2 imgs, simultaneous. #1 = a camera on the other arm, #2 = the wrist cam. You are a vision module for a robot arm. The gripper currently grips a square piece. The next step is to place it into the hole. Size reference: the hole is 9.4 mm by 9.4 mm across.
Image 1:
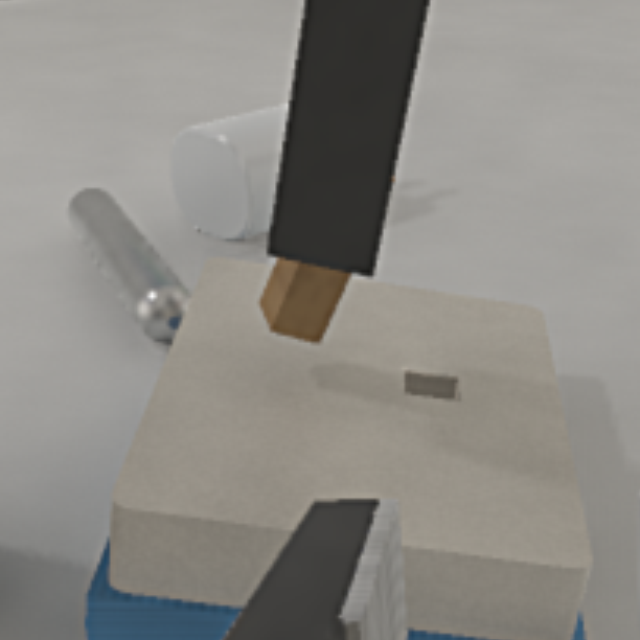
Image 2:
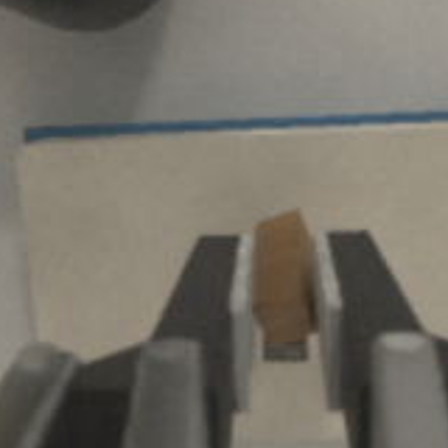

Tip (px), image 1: (288, 325)
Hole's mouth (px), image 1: (431, 385)
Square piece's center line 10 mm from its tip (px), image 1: (310, 273)
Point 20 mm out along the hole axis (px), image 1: (450, 273)
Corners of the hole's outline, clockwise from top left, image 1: (404, 369), (458, 377), (459, 400), (404, 392)
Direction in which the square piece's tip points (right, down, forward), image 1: [-0.44, 0.74, 0.51]
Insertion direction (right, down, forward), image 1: [-0.17, 0.82, 0.55]
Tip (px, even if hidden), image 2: (285, 233)
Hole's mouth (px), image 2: (286, 342)
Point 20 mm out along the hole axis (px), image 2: (287, 376)
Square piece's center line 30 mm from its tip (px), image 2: (285, 317)
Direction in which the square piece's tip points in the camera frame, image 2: [0.04, -0.54, 0.84]
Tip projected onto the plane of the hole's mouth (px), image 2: (285, 226)
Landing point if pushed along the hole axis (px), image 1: (284, 361)

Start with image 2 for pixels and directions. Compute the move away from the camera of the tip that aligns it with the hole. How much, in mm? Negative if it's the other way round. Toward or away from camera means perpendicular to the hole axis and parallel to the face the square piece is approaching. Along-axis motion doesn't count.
25.3

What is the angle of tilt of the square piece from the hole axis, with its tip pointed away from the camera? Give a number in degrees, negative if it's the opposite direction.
-16

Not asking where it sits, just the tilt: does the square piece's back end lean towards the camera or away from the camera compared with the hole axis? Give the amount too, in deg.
Away, 16°

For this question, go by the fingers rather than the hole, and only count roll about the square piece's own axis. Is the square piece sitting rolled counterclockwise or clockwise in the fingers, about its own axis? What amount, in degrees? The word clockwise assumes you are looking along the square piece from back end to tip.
Counterclockwise, 20°

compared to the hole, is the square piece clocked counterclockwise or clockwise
counterclockwise

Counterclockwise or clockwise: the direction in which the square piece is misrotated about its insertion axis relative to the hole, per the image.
counterclockwise

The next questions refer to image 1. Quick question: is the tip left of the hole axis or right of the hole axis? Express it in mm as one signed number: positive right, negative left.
-25.3

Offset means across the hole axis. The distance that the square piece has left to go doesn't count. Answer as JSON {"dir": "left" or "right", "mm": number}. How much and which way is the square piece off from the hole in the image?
{"dir": "left", "mm": 25.3}
